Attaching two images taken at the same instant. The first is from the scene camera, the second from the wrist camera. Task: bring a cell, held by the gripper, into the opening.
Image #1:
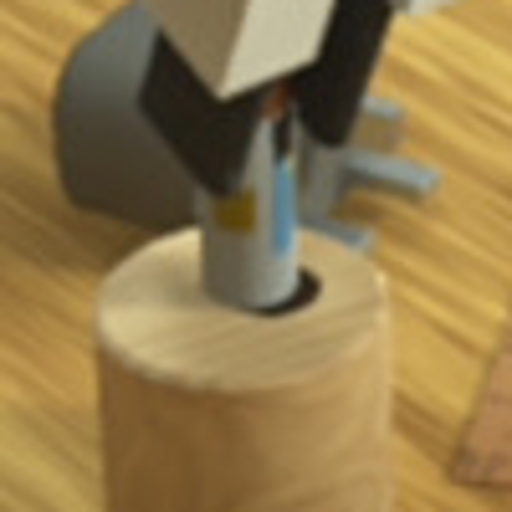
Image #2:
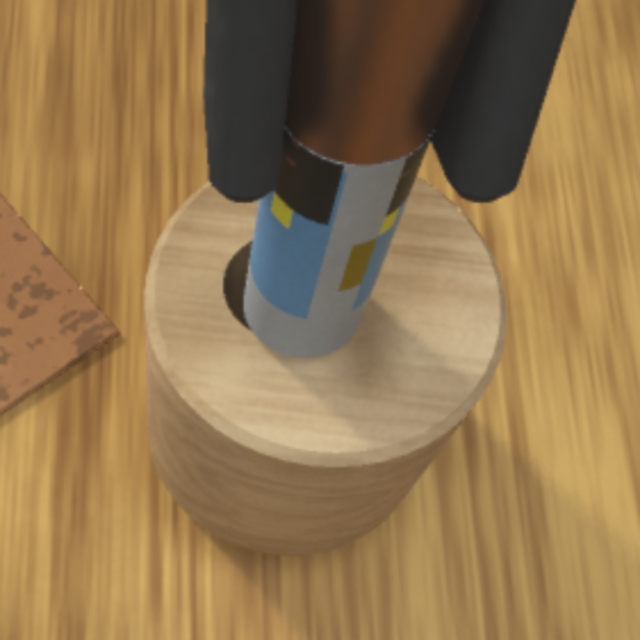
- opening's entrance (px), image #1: (272, 289)
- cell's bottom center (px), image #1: (248, 283)
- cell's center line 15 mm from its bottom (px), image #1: (246, 198)
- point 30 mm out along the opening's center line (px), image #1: (265, 115)
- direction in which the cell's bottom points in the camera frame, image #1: [0.07, 0.76, 0.64]
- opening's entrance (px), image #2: (284, 286)
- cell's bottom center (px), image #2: (302, 307)
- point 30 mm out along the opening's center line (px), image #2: (328, 98)
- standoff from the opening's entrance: 0 mm
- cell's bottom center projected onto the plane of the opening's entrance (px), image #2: (302, 308)
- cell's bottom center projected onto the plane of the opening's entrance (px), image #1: (248, 285)

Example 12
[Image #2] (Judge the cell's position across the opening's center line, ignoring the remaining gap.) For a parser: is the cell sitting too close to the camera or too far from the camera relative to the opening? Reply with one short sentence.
It is too close to the camera.

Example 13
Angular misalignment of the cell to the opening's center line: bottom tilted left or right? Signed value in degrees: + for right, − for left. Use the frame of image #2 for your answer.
1

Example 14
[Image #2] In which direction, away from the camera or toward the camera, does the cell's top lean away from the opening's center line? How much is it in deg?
away, 1 degree

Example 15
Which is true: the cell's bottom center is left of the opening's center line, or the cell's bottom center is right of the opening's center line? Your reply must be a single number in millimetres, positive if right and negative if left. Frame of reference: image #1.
-4

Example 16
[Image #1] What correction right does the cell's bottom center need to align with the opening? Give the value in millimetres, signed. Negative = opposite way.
4
